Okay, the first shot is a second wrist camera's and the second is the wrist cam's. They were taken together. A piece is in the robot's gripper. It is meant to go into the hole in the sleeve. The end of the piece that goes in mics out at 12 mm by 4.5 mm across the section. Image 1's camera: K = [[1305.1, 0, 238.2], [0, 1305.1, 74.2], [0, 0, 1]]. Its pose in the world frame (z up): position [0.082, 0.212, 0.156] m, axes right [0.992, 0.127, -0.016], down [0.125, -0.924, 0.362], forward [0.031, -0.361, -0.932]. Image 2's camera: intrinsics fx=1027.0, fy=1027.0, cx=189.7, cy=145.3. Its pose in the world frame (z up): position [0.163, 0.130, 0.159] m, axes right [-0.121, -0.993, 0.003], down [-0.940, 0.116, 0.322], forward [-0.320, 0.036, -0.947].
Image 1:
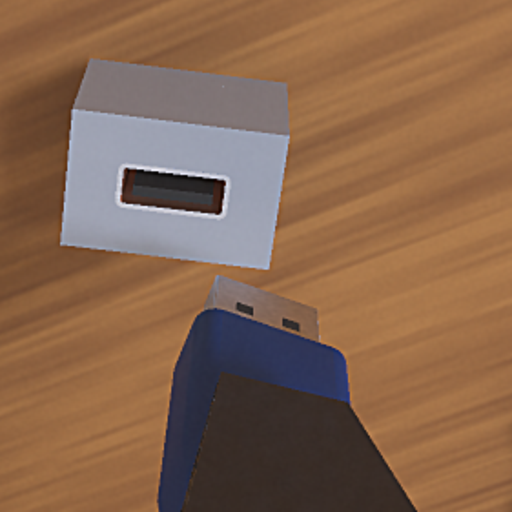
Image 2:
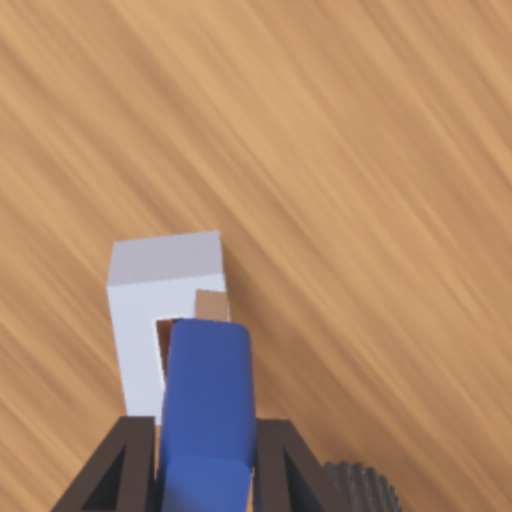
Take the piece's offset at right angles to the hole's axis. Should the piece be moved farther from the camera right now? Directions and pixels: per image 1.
No
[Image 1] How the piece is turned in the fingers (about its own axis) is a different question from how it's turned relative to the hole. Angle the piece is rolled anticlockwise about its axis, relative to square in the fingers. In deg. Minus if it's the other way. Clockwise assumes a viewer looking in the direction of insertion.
-6
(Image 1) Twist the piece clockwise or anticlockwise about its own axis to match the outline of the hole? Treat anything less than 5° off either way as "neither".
anticlockwise
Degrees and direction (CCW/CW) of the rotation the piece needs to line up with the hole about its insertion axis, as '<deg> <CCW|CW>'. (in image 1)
13 CCW
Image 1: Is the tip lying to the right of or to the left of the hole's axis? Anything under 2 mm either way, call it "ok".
right
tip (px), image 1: [260, 307]
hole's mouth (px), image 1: [172, 191]
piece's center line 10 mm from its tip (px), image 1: [260, 355]
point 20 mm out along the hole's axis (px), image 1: [160, 276]
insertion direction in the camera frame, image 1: [0.02, -0.36, 0.93]
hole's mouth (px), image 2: [174, 352]
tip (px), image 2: [206, 327]
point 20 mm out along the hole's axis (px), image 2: [173, 426]
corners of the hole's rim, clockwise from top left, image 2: [154, 320], [184, 316], [194, 384], [165, 388]
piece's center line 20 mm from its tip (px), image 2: [205, 409]
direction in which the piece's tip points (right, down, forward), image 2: [0.02, -0.33, 0.94]
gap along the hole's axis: 14 mm
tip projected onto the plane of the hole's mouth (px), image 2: [204, 283]
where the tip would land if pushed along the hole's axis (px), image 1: [260, 247]
